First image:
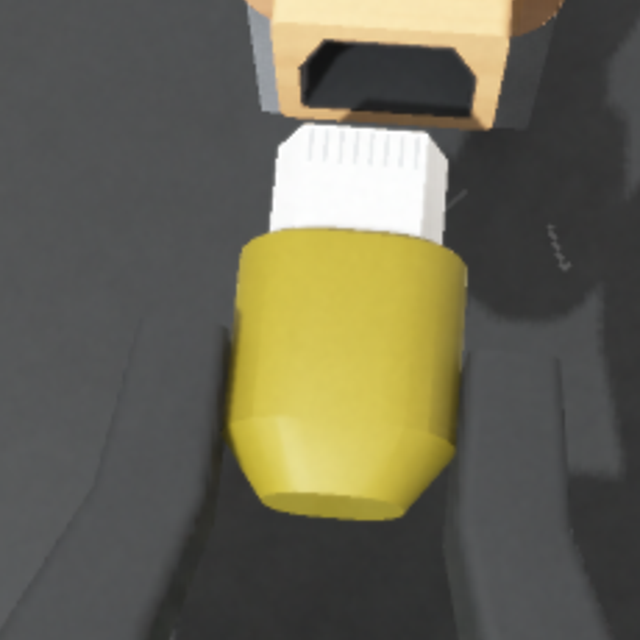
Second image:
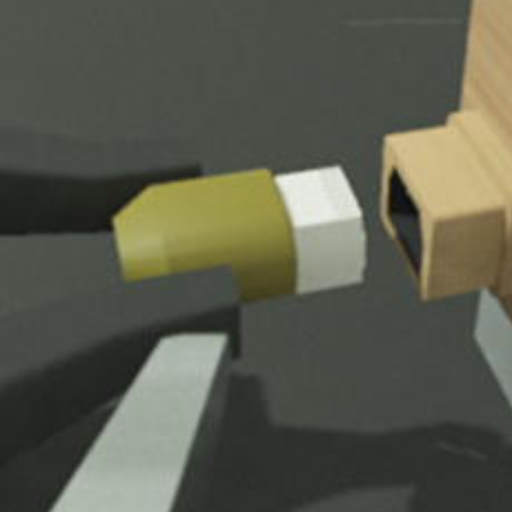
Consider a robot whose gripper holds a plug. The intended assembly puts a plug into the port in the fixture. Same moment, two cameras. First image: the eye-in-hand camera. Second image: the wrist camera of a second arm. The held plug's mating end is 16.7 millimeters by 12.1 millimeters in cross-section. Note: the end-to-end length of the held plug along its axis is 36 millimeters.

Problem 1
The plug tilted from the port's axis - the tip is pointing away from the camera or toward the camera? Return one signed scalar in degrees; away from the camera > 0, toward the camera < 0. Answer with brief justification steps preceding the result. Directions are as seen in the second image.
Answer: If it were straight, the plug would be seen about 77° from end-on
It's seen about 76° from end-on
Its tail end leans 77 - 76 = 1° toward the camera, so its tip points away from the camera
So: 1
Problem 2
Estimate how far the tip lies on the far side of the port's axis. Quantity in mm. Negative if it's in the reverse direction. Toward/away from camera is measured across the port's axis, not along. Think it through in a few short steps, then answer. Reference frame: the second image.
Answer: The second image: tip at (349, 218), port at (404, 217)
The first image: tip at (362, 158), port at (387, 79)
Let g be the gap along the axis, d the offset away from the second image's camera, and s the offset downward in the second image
s ≈ -1.5 mm
In the second image it looks 8.9 mm out along the axis: 0.96 g + 0.28 d = 8.9
In the first image it looks -1.7 mm across the axis (right is positive): -0.72 d + 0.69 s = -1.7
Solving: g = 9.0 mm, d = 0.9 mm
So: 0.9
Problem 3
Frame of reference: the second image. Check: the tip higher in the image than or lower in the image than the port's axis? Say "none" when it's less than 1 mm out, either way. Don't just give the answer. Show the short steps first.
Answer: Tip at (349, 218), port at (404, 217)
Gap along the axis ≈ 9.0 mm
Pushed straight in, it lands at (401, 209)
Its miss has a component of 9.0 px up in the image
Scale that way ≈ 6.08 px/mm
Offset = 9.0 / 6.08 = 1.5 mm
So: Higher
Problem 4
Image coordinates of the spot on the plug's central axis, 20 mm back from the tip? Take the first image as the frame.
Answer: (346, 347)
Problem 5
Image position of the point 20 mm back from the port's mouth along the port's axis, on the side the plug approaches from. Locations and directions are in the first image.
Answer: (369, 264)
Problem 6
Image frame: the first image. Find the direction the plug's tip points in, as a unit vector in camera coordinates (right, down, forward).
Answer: [0.09, -0.97, 0.23]
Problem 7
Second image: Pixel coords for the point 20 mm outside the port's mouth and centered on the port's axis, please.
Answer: (285, 240)
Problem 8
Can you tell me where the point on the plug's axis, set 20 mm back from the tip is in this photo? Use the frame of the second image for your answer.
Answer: (225, 240)
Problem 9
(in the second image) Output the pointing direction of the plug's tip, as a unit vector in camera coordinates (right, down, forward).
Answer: [0.93, -0.17, 0.31]
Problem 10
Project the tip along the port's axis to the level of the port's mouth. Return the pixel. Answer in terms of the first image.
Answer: (371, 75)
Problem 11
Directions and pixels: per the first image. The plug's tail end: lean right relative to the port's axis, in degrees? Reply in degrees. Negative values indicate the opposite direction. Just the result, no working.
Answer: 1
